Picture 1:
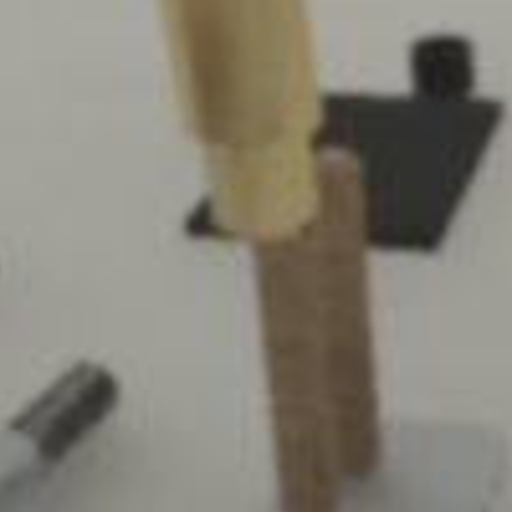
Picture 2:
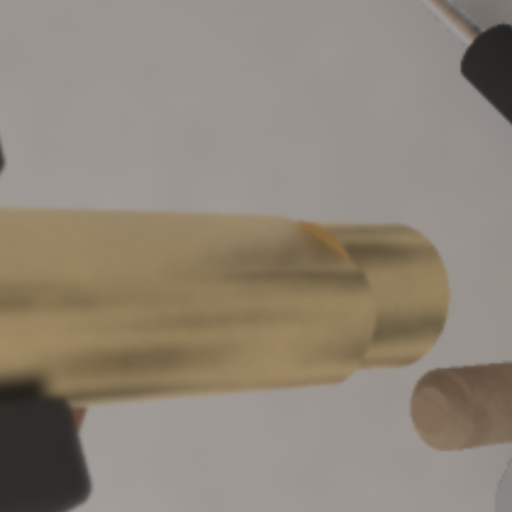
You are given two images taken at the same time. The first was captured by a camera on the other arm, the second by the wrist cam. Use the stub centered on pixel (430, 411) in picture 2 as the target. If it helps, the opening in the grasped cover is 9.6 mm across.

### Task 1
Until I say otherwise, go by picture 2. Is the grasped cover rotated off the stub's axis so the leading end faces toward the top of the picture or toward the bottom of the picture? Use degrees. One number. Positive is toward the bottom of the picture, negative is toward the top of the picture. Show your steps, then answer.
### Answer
Leading end at (392, 296)
30 mm back along its center line: (176, 301)
If it were straight, that would be at (166, 305)
The difference has a component of 2.5 px toward the top of the picture
At about 11.07 px/mm, that's 2.5 / 11.07 = 0.2 mm
Its back end leans asin(0.2 / 30) = 0° that way
So: 0

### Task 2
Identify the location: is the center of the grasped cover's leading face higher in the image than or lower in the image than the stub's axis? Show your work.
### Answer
Leading end at (392, 296), stub at (430, 411)
Gap along the axis ≈ 10.3 mm
Pushed straight on, it lands at (457, 293)
Its miss has a component of 115.6 px toward the top of the picture
Scale that way ≈ 9.11 px/mm
Offset = 115.6 / 9.11 = 12.7 mm
So: higher

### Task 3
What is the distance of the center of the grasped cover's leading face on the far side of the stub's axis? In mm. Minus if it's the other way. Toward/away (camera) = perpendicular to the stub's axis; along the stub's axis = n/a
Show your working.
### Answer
Picture 2: leading end at (392, 296), stub at (430, 411)
Picture 1: leading end at (266, 212), stub at (280, 231)
Let g be the gap along the axis, d the offset away from picture 2's camera, and s the offset downward in picture 2
s ≈ -12.7 mm
In picture 2 it looks 2.3 mm out along the axis: 0.66 g + 0.75 d + 0.05 s = 2.3
In picture 1 it looks -1.8 mm across the axis (right is positive): 0.97 d - 0.25 s = -1.8
Solving: g = 10.3 mm, d = -5.1 mm
So: -5.1

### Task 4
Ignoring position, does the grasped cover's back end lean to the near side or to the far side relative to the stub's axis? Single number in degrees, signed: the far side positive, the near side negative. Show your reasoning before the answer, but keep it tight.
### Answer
If it were straight, the grasped cover would be seen about 42° from end-on
It's seen about 39° from end-on
Its back end leans 42 - 39 = 3° to the near side, so its leading end points to the far side
So: -3
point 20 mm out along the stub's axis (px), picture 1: (268, 112)
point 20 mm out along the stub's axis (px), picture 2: (300, 426)
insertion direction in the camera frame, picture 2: [0.80, -0.07, 0.60]
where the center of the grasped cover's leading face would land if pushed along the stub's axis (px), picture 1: (272, 275)
